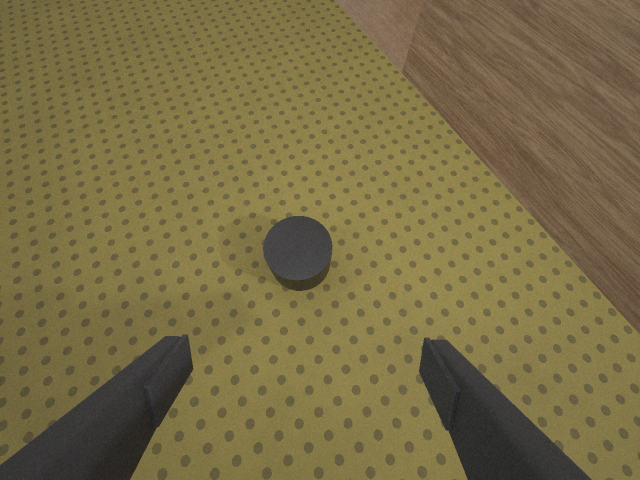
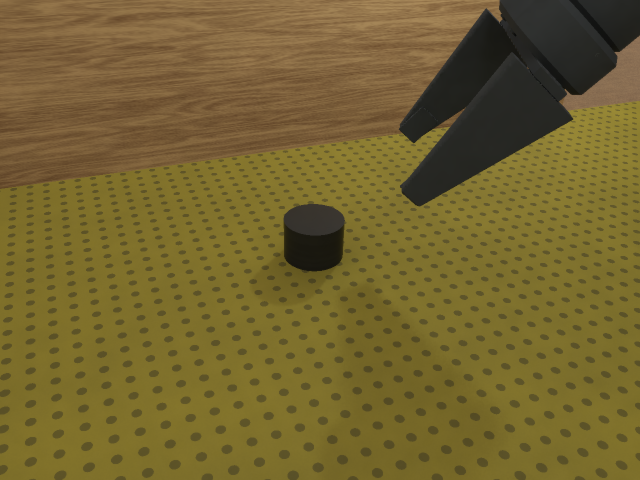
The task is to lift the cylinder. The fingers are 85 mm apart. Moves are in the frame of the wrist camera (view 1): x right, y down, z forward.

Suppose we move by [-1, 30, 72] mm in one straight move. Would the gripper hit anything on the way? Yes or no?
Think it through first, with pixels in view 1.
Path of the gripper's tip: [306, 353] to [311, 352]
Height above the table: 72 mm to -6 mm
After 67 mm, a finger hits the table at [240, 361].
Answer: Yes

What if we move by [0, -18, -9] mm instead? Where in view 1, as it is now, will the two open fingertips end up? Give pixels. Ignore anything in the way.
[179, 307] and [430, 311]

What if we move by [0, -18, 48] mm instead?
[233, 282] and [388, 284]

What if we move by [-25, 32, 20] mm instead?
[156, 405] and [346, 407]

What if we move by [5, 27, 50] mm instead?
[243, 362] and [396, 364]

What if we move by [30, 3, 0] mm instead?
[273, 359] and [502, 362]

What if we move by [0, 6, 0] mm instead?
[191, 367] and [420, 369]

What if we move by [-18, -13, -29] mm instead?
[71, 347] and [395, 351]
